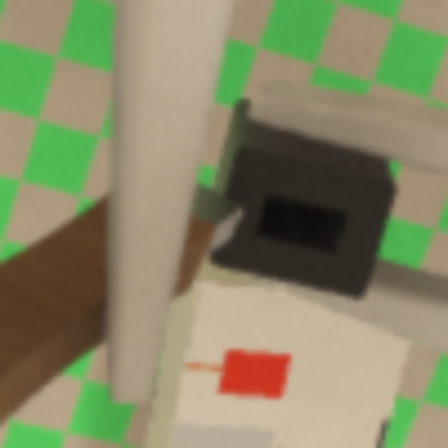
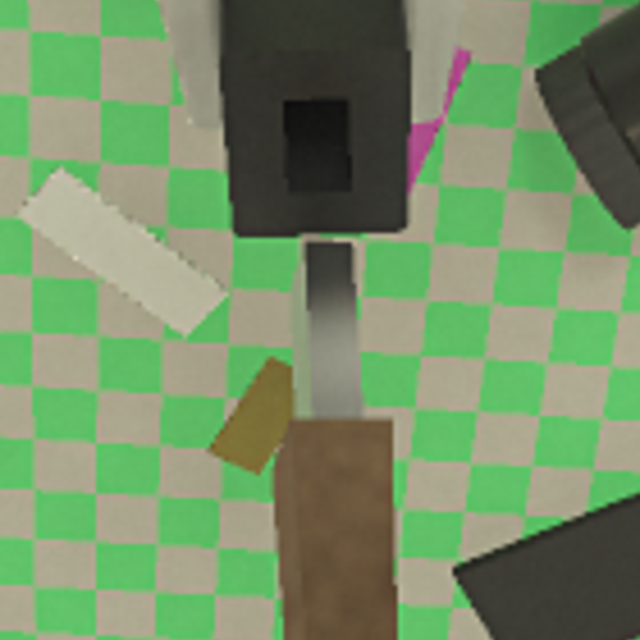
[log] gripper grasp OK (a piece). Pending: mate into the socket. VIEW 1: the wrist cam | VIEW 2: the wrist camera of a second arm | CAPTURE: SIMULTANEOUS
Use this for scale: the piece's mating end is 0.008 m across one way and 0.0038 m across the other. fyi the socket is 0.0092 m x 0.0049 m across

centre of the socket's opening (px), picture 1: (301, 224)
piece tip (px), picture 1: (206, 204)
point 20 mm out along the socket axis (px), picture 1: (309, 283)
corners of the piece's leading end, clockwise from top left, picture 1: (181, 173), (243, 205), (230, 235), (169, 202)
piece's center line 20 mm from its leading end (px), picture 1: (140, 246)
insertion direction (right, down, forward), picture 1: [0.05, -0.43, 0.90]
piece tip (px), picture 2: (320, 264)
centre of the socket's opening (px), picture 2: (318, 147)
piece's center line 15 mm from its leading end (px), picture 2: (329, 443)
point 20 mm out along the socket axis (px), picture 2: (324, 341)
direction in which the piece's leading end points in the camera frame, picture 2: [-0.07, -0.86, 0.50]
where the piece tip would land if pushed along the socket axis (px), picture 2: (320, 251)
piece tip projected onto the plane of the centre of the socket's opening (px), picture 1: (206, 200)
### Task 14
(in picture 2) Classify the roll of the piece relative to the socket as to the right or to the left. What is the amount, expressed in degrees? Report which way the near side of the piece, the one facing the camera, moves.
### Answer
right, 10 degrees
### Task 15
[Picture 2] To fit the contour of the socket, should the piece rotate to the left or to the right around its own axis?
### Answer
left
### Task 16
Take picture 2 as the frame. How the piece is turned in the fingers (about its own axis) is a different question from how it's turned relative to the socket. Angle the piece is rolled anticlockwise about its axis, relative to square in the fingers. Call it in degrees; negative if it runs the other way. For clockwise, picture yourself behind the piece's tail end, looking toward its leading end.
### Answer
-23
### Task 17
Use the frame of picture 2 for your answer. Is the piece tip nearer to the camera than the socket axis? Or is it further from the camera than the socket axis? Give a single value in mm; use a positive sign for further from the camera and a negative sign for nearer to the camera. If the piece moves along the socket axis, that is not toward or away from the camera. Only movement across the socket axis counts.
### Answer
10.8
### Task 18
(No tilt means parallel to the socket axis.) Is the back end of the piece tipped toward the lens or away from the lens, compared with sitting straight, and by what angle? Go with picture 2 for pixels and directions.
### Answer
Away from the lens, 18°
